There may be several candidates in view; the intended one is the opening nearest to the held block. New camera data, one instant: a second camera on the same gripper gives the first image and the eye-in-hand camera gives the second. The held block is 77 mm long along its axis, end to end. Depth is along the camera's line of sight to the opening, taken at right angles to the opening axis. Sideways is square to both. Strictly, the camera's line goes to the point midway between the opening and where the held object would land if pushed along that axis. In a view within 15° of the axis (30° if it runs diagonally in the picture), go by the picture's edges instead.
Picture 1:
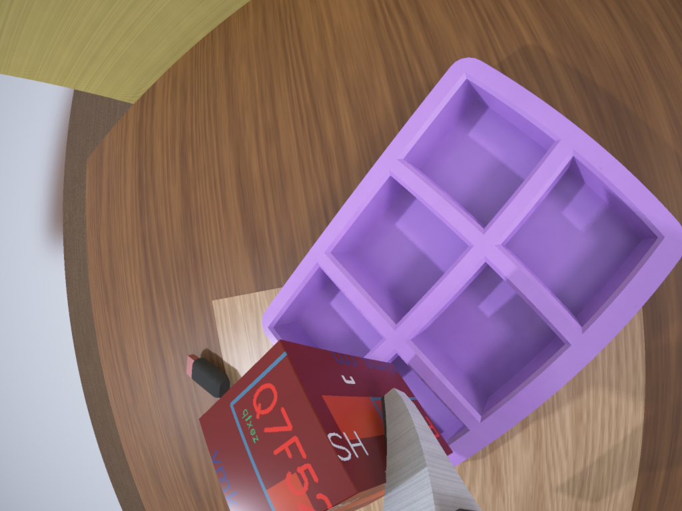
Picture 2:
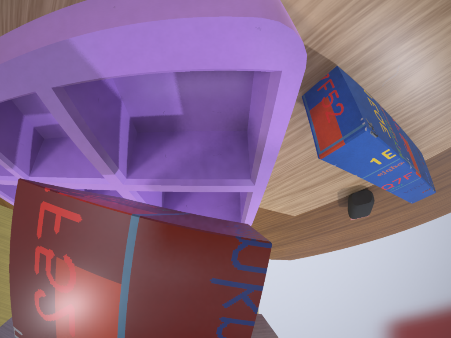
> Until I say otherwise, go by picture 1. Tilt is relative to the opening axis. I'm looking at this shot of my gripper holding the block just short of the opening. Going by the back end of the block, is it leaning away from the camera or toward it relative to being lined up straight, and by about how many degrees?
Toward the camera, 13°
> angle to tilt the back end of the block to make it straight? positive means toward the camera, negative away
-13°
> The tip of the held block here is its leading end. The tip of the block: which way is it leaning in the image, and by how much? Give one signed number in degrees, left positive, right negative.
-17°
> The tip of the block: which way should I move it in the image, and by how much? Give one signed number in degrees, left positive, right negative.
17°
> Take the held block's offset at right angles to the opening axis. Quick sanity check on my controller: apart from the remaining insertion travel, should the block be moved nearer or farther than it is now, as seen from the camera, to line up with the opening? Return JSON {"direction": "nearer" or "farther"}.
{"direction": "farther"}
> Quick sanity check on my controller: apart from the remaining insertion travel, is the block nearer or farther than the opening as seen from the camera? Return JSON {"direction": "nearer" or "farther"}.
{"direction": "nearer"}
